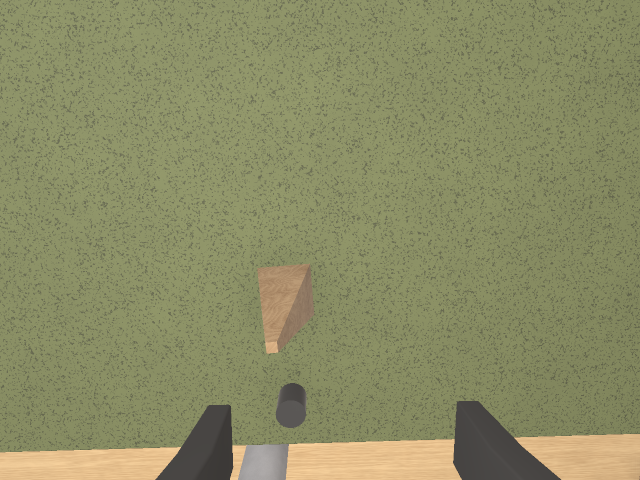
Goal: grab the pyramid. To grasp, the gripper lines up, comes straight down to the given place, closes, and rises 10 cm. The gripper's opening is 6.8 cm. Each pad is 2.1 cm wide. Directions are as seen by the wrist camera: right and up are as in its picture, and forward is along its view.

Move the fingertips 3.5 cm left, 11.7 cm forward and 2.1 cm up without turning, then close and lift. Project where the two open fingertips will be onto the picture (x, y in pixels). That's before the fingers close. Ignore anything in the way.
(225, 298) and (330, 298)

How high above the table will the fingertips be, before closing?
9.4 cm

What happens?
The fingers miss it, and close on air.

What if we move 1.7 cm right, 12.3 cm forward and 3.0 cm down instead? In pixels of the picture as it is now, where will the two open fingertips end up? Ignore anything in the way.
(306, 373) and (407, 372)

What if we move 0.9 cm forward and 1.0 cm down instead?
(239, 450) and (443, 446)

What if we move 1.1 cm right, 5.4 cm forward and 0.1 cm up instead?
(286, 366) and (432, 364)

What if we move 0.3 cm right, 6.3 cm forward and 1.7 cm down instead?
(271, 397) and (409, 395)

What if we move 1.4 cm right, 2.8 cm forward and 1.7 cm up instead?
(286, 351) and (461, 350)
